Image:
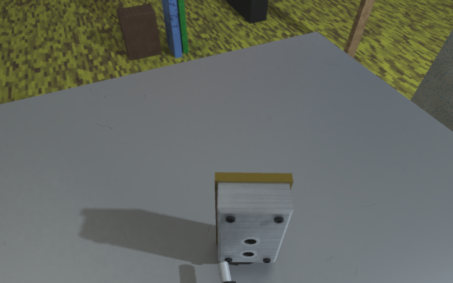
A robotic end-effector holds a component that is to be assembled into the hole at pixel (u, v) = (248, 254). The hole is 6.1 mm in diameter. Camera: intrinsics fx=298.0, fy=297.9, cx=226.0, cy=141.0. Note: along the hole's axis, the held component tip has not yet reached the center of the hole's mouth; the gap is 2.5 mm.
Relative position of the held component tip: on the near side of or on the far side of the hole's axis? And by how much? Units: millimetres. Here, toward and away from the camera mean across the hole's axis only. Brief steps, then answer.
Tip at (222, 262), hole at (248, 254)
Gap along the axis ≈ 2.5 mm
Pushed straight in, it lands at (222, 257)
Its miss has a component of 3.2 px to the far side
Scale that way ≈ 0.77 px/mm
Offset = 3.2 / 0.77 = 4.2 mm
Answer: 4.2 mm to the far side
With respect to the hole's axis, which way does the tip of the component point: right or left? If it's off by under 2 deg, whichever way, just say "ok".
Left
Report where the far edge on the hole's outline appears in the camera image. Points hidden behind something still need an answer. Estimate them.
(248, 256)
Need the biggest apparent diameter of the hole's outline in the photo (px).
12
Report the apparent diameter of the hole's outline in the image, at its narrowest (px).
5
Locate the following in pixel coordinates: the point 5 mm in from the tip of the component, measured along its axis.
(224, 272)
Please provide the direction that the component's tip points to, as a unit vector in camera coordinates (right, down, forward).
[-0.19, -0.73, 0.66]
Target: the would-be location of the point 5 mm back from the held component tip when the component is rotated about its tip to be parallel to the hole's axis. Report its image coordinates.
(222, 272)
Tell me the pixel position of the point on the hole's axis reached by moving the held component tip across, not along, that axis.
(248, 259)
